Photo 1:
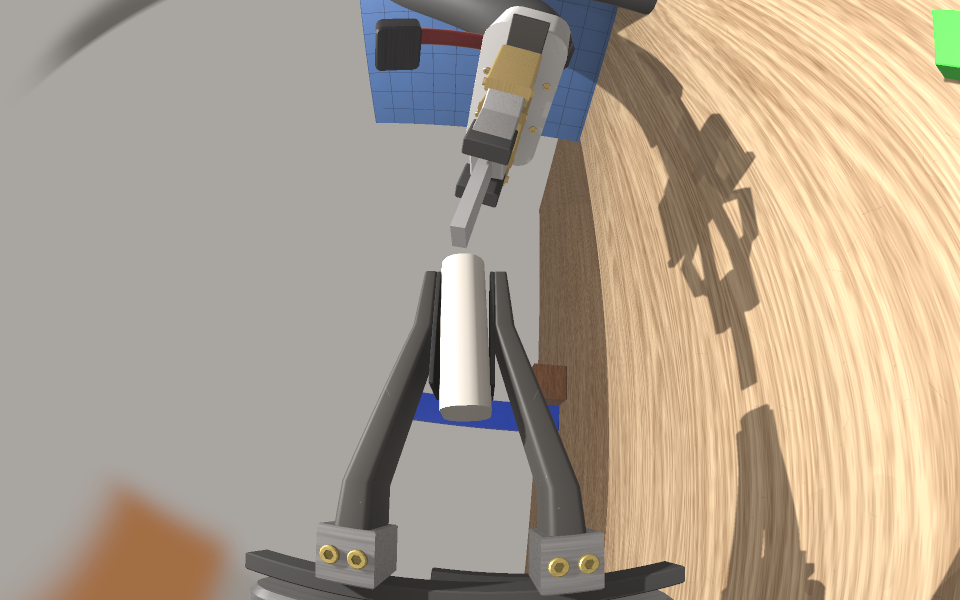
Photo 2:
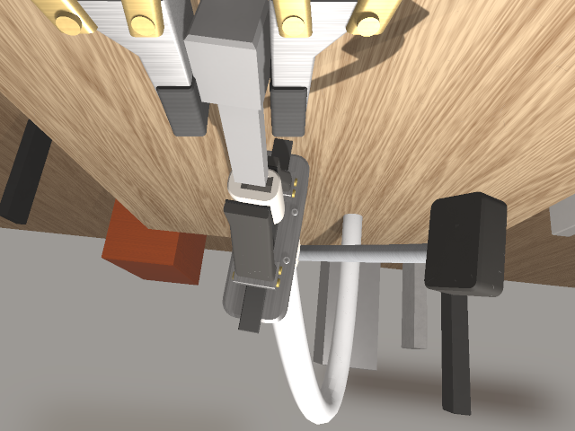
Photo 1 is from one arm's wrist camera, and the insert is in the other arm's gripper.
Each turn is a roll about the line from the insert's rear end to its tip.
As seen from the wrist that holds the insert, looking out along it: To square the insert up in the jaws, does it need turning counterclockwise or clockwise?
counterclockwise
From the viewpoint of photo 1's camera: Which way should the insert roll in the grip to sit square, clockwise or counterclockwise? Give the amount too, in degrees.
10 deg clockwise
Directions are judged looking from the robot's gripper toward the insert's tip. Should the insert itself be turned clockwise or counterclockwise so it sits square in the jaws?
counterclockwise
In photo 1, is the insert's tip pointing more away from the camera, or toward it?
toward
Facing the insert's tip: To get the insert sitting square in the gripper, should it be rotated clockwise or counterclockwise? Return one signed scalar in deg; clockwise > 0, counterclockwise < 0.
10
